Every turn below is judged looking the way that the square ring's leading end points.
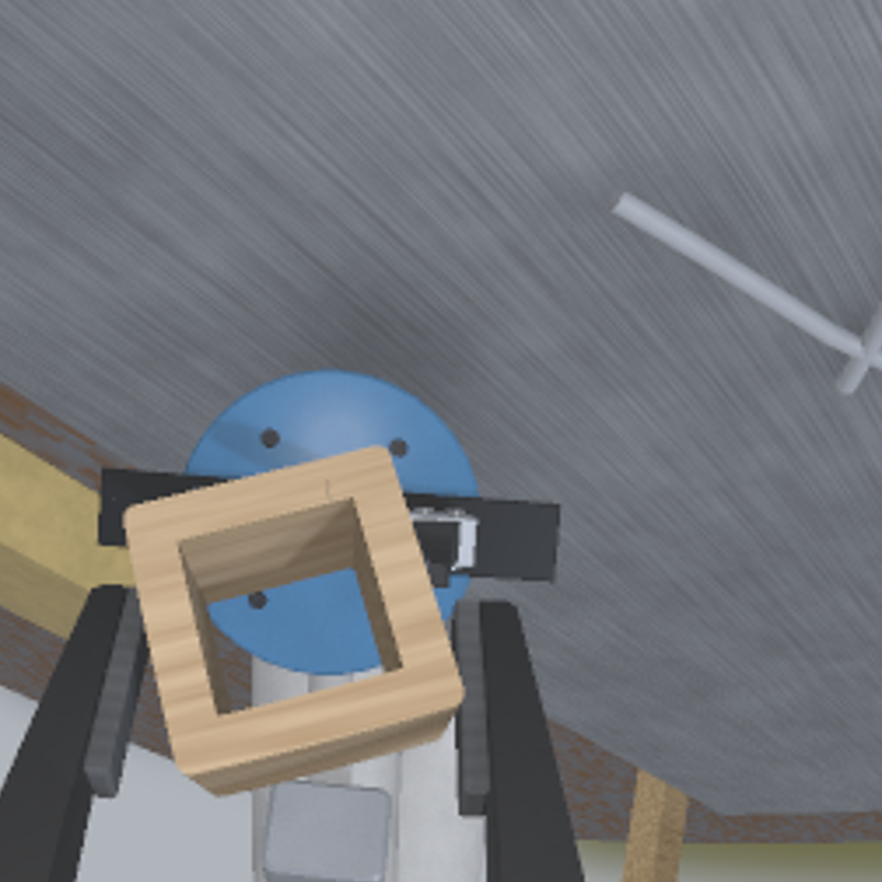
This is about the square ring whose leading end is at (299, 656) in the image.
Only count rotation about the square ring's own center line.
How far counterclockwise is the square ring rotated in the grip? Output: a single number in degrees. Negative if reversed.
18
